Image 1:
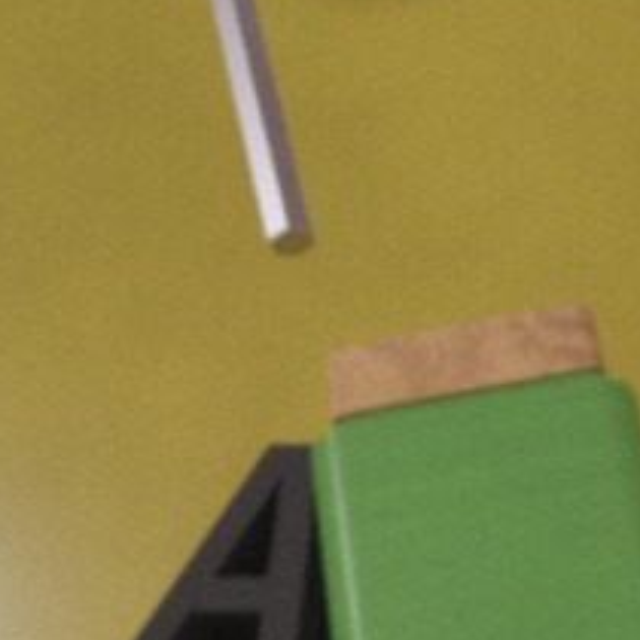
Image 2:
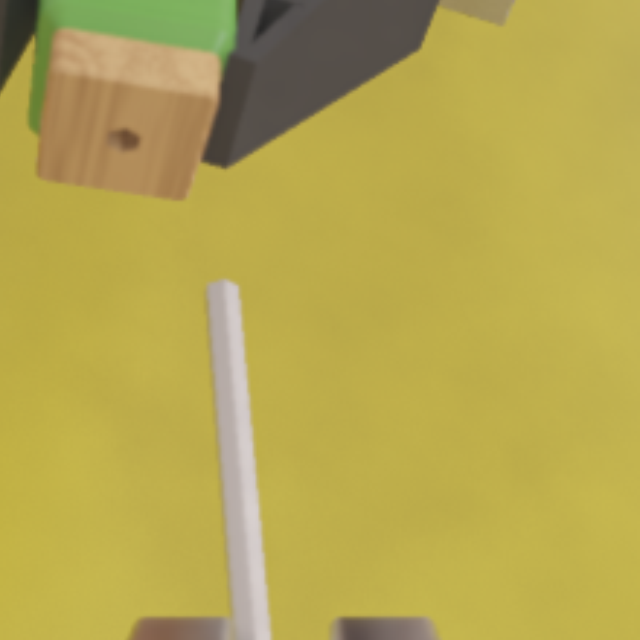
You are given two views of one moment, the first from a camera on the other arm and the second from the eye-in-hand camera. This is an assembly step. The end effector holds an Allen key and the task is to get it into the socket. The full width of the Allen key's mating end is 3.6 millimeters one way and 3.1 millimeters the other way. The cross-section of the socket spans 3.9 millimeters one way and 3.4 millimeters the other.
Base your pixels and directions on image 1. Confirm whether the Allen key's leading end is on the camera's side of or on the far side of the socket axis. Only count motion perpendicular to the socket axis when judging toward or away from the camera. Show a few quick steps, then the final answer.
Image 1: tip at [292, 243], socket at [474, 400]
Image 2: tip at [220, 288], socket at [123, 140]
Let g be the gap along the axis, d the offset away from image 1's camera, and s the offset to the right in image 1
s ≈ -10.8 mm
In image 1 it looks 13.4 mm out along the axis: 0.82 g - 0.57 d - 0.04 s = 13.4
In image 2 it looks 13.6 mm out along the axis: 0.76 g + 0.65 d - 0.01 s = 13.6
Solving: g = 16.7 mm, d = 1.3 mm
=> Far side
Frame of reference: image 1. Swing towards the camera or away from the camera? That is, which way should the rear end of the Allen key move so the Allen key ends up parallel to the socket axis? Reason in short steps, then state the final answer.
Tip at [292, 243]
20 mm back along its center line: [245, 47]
If it were straight, that would be at [269, 50]
The difference has a component of 6.0 px towards the camera
At about 10.2 px/mm, that's 6.0 / 10.2 = 0.6 mm
Its rear end leans asin(0.6 / 20) = 2° that way, so its tip points away from the camera
=> Away
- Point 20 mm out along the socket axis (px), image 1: [434, 181]
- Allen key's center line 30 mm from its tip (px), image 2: [243, 556]
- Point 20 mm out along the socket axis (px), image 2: [113, 299]
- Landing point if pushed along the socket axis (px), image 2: [224, 157]
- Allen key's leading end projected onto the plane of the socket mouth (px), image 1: [315, 432]
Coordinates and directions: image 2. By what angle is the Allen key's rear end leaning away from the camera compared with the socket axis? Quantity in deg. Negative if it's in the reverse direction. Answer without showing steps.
-1
